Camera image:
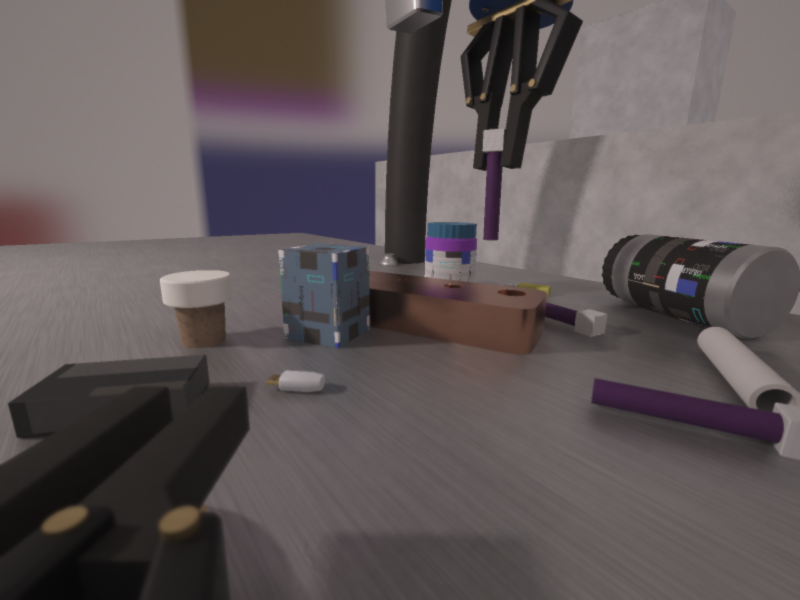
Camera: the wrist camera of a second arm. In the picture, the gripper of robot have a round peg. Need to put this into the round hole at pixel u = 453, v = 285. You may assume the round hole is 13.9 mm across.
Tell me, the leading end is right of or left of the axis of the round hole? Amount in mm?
Right, 25.8 mm
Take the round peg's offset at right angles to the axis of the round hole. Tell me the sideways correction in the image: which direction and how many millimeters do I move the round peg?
Left, 25.8 mm
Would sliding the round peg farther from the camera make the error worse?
Yes
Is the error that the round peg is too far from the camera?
Yes
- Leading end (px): (490, 239)
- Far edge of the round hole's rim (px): (453, 283)
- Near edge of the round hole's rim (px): (452, 287)
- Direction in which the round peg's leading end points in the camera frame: [0.00, 0.97, 0.25]
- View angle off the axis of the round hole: 78°
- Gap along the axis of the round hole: 32.3 mm
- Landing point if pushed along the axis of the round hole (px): (487, 280)
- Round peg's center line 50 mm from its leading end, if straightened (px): (495, 171)
